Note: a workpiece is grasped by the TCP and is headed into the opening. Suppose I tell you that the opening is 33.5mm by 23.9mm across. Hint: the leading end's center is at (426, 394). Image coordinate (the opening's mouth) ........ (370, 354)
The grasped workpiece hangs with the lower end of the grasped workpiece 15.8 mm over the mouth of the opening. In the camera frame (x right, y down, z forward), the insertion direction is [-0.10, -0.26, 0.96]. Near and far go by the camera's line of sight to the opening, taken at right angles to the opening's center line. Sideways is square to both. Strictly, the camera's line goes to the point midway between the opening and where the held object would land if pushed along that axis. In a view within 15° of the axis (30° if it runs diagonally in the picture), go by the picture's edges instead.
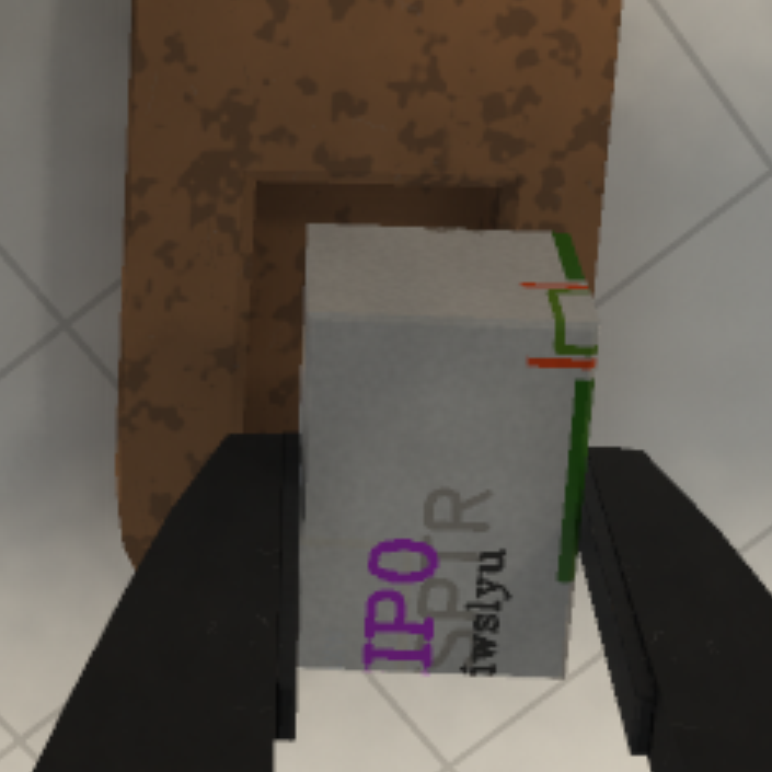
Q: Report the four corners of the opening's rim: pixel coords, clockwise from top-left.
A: (257, 185), (504, 191), (476, 513), (240, 512)

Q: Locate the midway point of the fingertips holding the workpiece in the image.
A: (432, 460)

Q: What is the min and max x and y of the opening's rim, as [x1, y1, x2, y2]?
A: [240, 185, 504, 513]

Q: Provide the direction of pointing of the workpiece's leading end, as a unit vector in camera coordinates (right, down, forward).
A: [0.02, -0.34, 0.94]

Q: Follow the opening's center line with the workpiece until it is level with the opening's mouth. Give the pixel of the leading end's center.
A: (397, 337)

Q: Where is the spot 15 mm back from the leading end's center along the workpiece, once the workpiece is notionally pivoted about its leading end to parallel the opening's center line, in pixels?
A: (459, 458)

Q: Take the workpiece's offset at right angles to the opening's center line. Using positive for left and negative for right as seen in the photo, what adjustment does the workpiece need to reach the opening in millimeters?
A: +3.1 mm

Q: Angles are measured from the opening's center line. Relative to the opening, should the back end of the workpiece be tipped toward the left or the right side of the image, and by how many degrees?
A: Toward the right side, 8 degrees

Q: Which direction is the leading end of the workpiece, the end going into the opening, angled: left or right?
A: right

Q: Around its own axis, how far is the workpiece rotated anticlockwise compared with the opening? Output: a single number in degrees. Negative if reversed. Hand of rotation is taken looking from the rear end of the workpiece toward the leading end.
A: 1

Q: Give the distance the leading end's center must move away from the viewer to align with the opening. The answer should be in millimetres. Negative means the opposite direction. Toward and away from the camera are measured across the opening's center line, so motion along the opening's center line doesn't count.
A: 0.4
